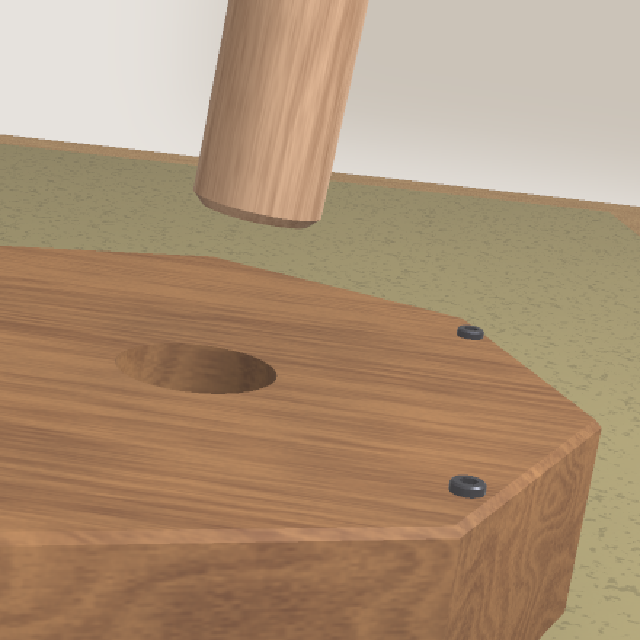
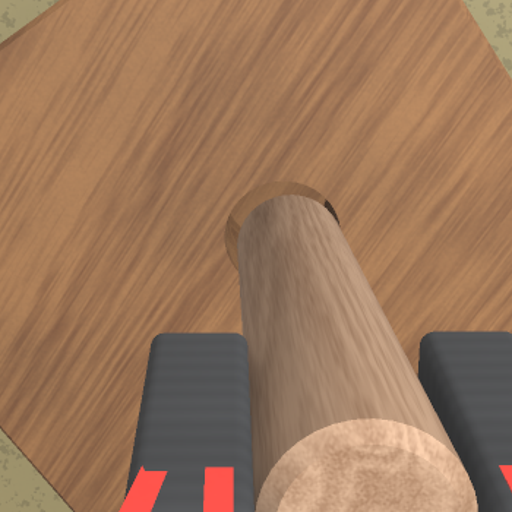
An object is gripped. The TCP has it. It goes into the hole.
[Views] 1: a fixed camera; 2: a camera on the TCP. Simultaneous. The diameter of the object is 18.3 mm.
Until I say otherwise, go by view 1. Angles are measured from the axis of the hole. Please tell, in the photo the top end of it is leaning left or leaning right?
right
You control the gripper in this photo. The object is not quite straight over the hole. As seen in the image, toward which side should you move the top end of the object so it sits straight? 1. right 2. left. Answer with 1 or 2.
2
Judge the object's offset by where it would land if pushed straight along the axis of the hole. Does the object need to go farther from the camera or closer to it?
Closer to the camera, by 3 mm.
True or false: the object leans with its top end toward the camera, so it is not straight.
False
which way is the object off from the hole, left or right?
right
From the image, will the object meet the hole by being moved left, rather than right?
Yes
